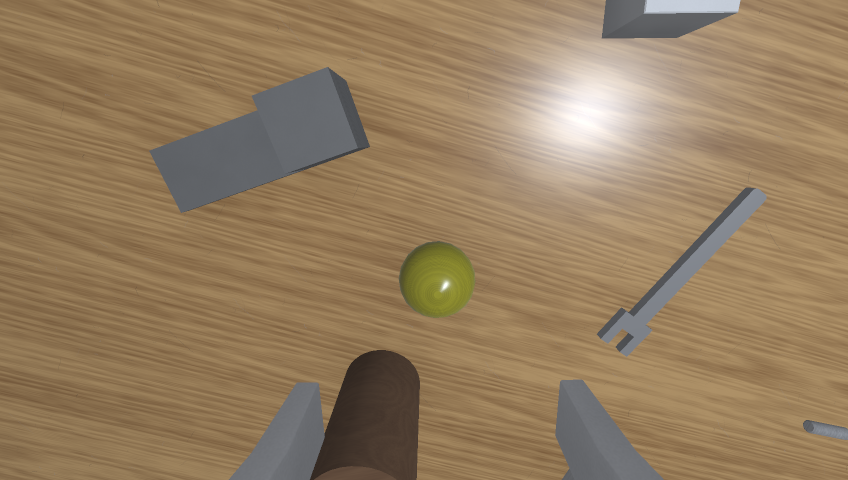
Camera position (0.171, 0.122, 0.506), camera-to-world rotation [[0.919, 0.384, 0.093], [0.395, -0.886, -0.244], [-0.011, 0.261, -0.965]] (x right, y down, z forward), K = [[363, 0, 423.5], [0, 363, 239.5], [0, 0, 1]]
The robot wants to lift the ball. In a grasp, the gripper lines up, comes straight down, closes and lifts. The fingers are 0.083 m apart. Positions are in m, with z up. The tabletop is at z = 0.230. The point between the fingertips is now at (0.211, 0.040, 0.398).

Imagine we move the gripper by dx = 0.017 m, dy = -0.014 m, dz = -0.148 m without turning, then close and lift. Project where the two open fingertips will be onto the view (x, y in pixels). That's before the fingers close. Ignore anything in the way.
(391, 293) and (500, 292)

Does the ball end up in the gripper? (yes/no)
yes

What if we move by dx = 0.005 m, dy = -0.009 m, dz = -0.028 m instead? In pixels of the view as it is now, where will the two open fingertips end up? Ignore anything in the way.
(343, 384) and (534, 382)

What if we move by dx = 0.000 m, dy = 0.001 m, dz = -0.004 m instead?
(325, 403) and (554, 401)

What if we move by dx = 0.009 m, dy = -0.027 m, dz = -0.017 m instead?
(332, 439) and (530, 437)

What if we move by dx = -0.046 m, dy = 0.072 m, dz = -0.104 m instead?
(339, 155) and (484, 152)
